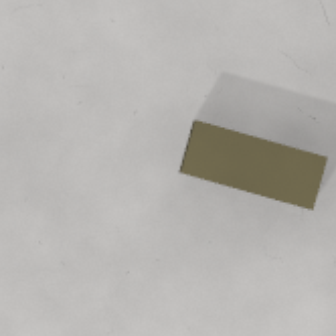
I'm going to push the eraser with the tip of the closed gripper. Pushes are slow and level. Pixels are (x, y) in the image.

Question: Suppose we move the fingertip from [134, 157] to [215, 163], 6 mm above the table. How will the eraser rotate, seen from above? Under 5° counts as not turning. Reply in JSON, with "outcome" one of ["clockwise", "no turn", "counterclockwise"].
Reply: {"outcome": "no turn"}
